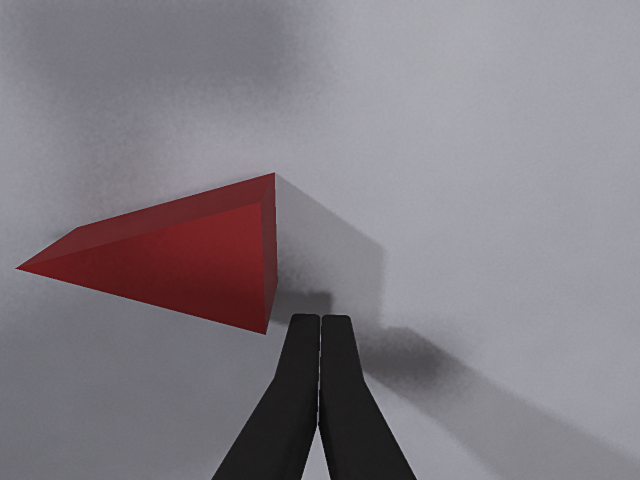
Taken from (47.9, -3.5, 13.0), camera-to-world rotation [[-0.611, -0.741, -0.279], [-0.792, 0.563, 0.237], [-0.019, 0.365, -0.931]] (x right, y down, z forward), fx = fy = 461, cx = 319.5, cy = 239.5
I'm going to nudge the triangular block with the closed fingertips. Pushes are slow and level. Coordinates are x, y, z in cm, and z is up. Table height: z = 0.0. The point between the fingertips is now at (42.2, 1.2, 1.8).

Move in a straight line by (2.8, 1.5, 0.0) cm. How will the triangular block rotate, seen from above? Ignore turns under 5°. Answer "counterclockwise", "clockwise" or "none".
clockwise

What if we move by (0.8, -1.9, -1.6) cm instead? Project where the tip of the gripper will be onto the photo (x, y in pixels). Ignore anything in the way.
(354, 258)

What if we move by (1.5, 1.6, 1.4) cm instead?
(233, 365)
